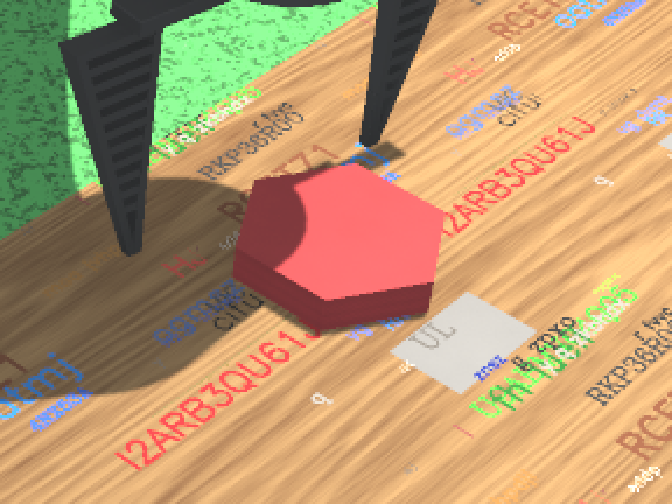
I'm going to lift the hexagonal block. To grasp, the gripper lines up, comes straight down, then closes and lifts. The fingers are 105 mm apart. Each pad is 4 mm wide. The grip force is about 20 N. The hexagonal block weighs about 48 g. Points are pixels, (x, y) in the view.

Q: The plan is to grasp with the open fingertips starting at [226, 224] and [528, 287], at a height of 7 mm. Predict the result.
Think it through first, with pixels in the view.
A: Way in: clear.
The fingers overlap it by 7 mm from their tips.
Width at the pads: 67 mm
Once gripped, the pads press on it head-on.
Weight: about 48 g
Center of mass: [339, 244], 2 mm horizontally from the middle of where it's gripped
The pads can hold that.
Answer: It's held firmly, and lifts cleanly.
